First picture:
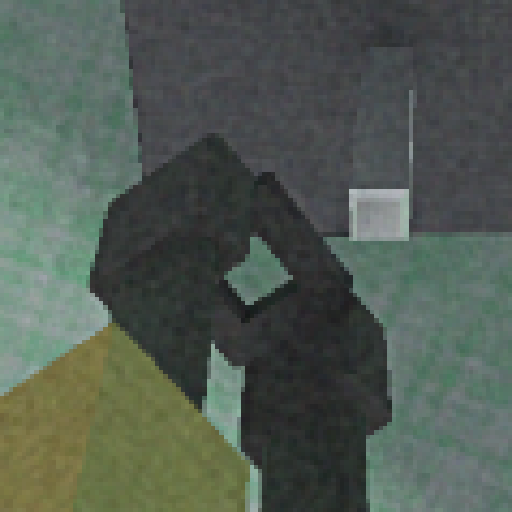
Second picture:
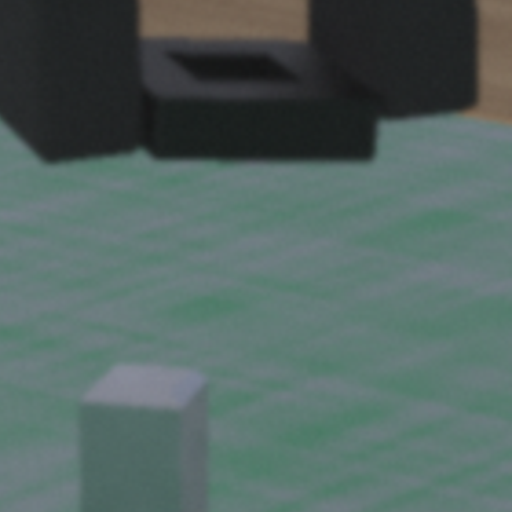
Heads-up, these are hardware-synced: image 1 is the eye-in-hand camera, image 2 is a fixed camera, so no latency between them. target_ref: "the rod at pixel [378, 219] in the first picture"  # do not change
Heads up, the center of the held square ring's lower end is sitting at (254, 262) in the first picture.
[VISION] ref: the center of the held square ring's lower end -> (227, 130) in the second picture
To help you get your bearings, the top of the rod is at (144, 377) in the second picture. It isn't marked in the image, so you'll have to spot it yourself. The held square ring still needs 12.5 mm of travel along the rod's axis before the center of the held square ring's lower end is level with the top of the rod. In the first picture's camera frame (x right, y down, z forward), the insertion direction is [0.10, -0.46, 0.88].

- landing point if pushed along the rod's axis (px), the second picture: (227, 325)
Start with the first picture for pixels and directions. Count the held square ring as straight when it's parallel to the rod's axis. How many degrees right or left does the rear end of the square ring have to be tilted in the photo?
2° right.
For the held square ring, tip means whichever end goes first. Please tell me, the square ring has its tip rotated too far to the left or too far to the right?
Too far to the right.
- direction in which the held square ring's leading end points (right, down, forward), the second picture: [-0.10, 0.97, 0.21]
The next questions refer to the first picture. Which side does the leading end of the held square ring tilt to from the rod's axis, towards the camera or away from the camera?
away
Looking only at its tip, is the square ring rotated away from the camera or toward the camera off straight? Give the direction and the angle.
Away from the camera, 6°
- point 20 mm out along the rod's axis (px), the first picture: (371, 319)
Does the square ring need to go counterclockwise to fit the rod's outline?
No
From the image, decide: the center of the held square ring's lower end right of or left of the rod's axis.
left
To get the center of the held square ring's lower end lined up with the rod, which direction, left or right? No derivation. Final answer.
right
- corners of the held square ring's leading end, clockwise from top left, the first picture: (153, 243), (269, 167), (356, 280), (240, 352)
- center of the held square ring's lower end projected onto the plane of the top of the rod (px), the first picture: (267, 203)
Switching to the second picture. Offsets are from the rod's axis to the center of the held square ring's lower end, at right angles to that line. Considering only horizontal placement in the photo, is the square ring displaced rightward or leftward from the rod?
It's displaced rightward.
